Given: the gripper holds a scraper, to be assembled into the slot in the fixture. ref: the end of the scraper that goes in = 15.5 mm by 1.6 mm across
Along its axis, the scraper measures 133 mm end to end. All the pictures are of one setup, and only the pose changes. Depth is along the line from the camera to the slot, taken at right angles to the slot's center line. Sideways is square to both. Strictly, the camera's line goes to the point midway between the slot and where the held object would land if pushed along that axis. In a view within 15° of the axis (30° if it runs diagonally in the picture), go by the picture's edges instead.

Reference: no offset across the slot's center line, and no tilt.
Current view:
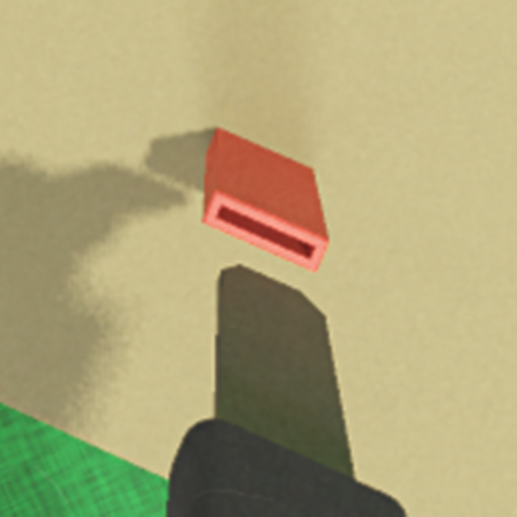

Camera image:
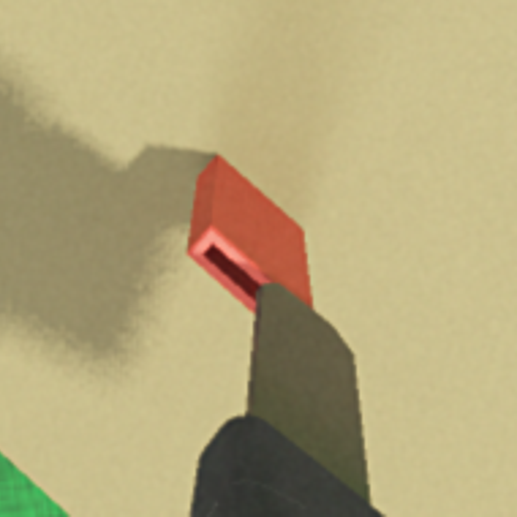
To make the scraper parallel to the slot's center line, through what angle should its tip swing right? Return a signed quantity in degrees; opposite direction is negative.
-1.6
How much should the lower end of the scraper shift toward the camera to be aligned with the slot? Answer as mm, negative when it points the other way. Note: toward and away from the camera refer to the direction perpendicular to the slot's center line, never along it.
2.7
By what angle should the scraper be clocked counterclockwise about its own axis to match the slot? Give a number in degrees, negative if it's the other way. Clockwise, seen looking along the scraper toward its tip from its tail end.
-4.2
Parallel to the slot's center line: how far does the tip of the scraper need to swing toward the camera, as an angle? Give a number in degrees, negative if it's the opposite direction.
1.4
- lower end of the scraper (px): (304, 306)
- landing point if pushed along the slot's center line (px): (304, 303)

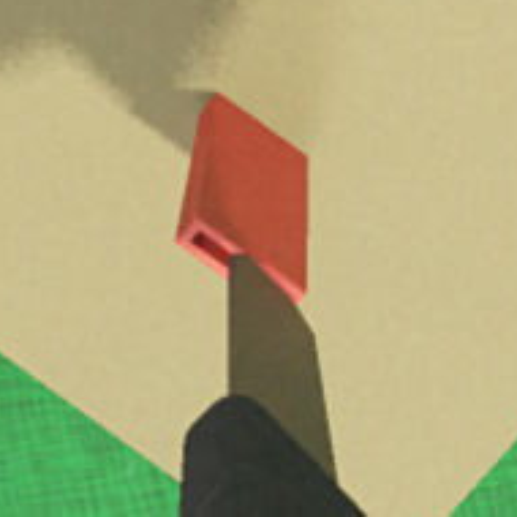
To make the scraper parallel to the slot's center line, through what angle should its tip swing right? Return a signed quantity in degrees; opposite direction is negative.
2.4
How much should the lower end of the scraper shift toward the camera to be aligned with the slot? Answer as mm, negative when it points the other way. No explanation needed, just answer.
0.3
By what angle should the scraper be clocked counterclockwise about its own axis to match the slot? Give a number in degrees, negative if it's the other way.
9.1
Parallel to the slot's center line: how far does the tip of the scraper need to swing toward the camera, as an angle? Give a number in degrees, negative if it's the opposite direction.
10.8
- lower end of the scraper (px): (269, 279)
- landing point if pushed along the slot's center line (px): (269, 274)

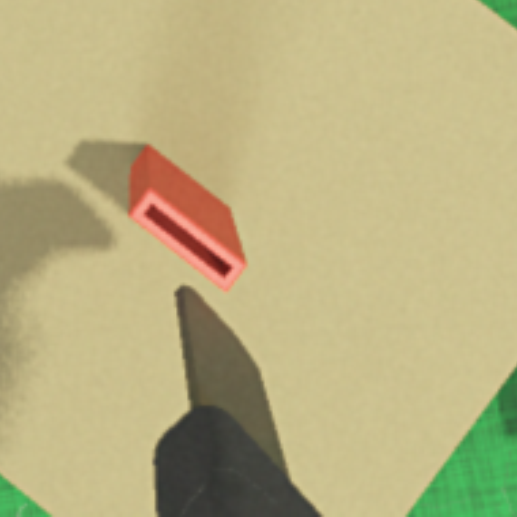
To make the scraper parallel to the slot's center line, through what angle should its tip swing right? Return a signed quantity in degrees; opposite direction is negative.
0.7
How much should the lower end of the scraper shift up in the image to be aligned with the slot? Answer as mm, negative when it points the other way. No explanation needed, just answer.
5.2
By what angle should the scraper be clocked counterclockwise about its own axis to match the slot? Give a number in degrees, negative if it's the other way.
9.5
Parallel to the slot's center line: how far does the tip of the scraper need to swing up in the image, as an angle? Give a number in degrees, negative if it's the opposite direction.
-1.3
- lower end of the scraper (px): (213, 313)
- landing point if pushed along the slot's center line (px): (206, 274)

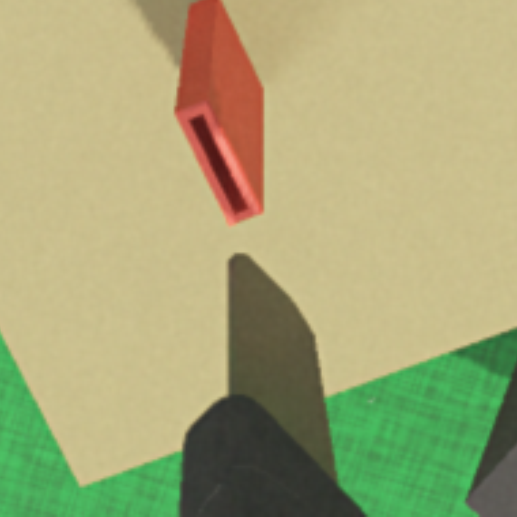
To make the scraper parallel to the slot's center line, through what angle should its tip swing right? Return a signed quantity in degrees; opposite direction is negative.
1.0
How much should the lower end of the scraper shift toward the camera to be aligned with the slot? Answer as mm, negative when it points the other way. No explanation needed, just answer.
12.5
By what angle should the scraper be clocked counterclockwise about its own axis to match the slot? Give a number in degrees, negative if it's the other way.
-20.4
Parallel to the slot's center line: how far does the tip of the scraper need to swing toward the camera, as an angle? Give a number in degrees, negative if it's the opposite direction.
11.7
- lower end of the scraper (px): (269, 279)
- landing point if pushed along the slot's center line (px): (269, 245)

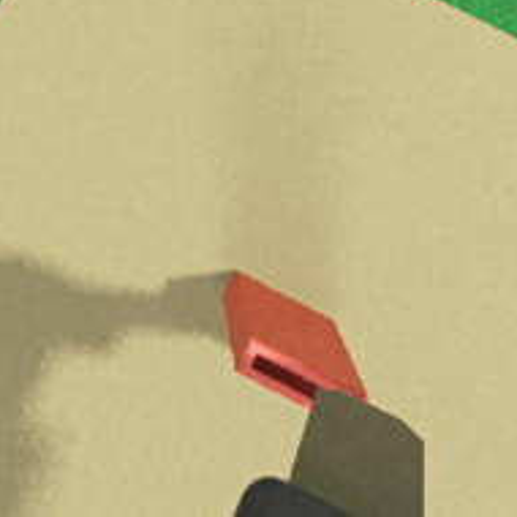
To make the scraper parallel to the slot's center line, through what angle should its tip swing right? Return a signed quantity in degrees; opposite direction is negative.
-7.2
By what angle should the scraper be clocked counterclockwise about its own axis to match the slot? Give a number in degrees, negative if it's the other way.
-3.4
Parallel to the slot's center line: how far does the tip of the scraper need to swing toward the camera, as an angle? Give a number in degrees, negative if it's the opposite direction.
7.0
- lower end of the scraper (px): (370, 406)
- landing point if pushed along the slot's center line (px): (359, 381)

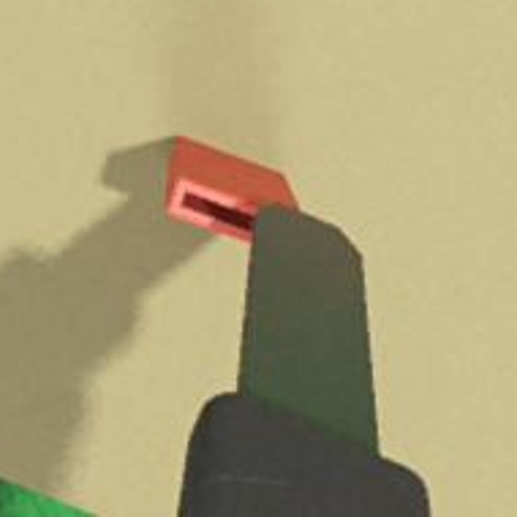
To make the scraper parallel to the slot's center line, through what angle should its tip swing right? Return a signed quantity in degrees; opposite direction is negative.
-4.8
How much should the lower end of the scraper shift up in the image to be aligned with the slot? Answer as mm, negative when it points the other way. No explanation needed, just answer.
-0.7
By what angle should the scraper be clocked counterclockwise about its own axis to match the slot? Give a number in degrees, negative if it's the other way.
2.5
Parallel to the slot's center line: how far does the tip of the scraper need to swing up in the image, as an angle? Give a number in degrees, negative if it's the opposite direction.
-10.3
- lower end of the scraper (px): (307, 216)
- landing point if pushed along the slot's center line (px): (306, 213)

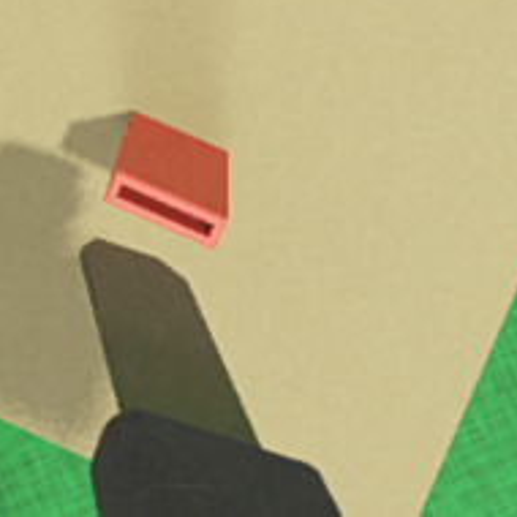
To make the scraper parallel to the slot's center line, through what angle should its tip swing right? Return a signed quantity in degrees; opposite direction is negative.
10.2
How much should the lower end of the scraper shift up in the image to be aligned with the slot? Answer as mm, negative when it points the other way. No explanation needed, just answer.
-2.1
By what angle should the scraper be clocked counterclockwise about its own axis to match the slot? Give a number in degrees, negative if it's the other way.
-2.9
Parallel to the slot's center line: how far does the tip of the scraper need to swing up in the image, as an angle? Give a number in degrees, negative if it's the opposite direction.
-1.9
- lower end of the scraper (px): (126, 249)
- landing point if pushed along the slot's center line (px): (138, 197)
